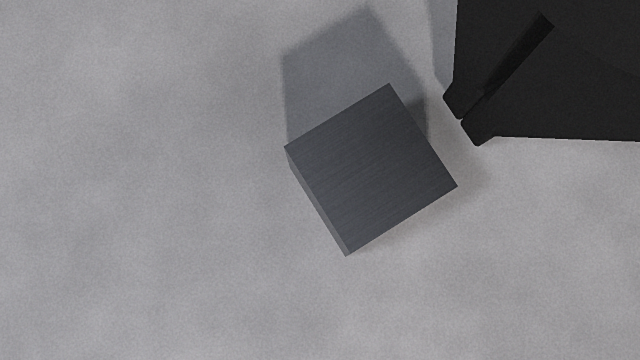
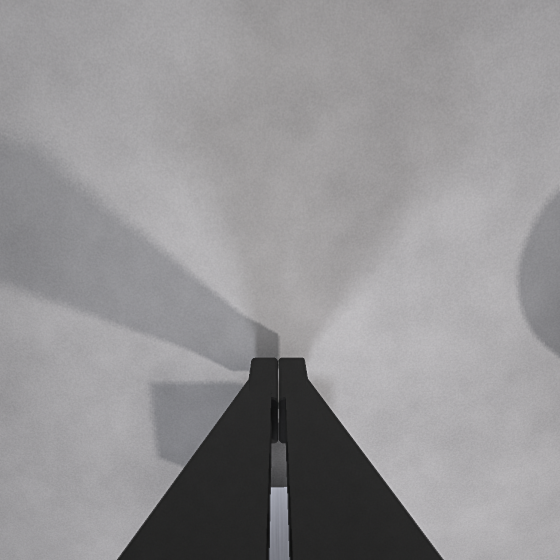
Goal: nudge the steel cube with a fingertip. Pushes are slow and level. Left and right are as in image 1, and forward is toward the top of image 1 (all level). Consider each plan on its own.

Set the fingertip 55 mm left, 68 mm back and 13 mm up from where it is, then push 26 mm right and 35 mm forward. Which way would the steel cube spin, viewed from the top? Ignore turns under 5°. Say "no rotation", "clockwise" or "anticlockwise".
anticlockwise

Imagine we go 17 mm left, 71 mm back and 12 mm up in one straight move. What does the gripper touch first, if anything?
The steel cube

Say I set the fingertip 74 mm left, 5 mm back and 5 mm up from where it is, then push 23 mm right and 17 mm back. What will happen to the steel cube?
It slides, and turns counterclockwise by about 15° (seen from above).
